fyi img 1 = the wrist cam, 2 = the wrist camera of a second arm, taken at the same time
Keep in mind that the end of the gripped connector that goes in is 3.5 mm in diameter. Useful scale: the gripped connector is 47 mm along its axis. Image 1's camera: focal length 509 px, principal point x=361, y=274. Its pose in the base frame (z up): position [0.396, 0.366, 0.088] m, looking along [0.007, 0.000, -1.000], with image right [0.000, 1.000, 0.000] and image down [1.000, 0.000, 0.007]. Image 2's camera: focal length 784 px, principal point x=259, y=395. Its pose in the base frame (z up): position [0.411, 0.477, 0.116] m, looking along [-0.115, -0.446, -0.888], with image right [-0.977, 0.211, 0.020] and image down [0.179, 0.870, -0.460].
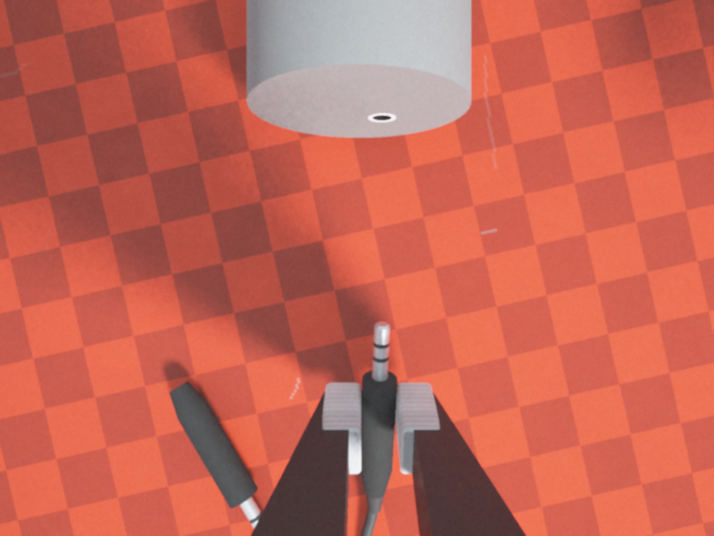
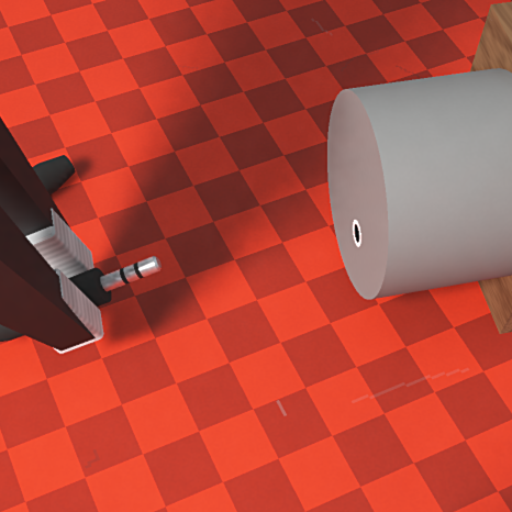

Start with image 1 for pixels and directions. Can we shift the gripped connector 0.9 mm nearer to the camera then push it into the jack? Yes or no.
No. That move goes the wrong way. Swing the gripped connector's tail end 2.1 degrees to the right and 21.2 degrees nearer to the camera, pivoting on its leading end. Move the gripped connector 0.9 mm further from the camera. Then guide it straight in.
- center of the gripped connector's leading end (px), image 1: x=382, y=323
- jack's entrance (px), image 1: x=382, y=117
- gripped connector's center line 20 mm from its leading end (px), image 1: x=378, y=401
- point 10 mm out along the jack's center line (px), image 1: x=382, y=163
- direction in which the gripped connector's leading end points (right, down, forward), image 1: [0.02, -0.93, -0.37]
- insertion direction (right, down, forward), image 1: [0.00, -1.00, -0.01]
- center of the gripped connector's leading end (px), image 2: x=158, y=262
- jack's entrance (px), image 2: x=357, y=233
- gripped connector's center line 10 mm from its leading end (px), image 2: x=118, y=278
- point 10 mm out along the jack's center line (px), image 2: x=313, y=240
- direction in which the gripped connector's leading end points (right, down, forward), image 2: [0.92, -0.31, -0.23]
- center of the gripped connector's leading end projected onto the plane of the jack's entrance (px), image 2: x=357, y=230
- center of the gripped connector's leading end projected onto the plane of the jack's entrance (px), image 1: x=382, y=116
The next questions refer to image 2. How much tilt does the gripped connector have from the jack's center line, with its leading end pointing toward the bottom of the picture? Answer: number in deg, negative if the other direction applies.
-11.6
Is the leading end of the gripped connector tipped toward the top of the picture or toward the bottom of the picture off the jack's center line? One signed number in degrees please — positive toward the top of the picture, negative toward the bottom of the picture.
11.6
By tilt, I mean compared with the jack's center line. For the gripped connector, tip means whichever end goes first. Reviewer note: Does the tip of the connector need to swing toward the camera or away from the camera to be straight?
The tip needs to swing 18.0° away from the camera.
